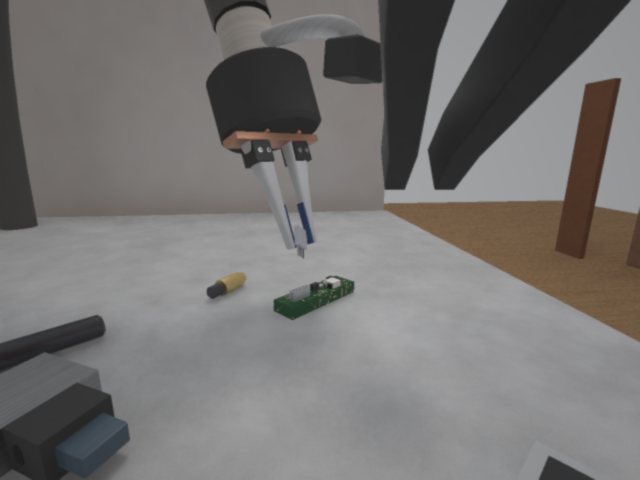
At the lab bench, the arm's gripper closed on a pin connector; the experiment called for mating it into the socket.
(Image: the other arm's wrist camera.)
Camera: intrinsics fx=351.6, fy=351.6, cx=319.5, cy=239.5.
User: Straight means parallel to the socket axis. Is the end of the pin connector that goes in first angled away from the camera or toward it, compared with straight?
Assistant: toward

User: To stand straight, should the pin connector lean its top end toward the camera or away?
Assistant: toward

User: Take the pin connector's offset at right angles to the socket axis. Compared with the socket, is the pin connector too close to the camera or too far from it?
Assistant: Too far
